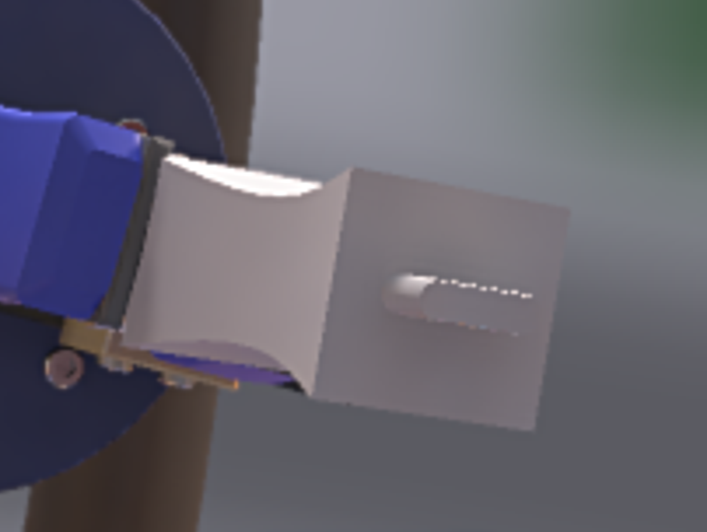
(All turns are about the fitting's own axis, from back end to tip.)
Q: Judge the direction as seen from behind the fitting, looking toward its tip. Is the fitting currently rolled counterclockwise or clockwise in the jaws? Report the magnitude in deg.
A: clockwise, 6°
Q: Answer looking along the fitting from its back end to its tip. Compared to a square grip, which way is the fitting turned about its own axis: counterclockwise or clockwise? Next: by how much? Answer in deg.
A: clockwise, 6°
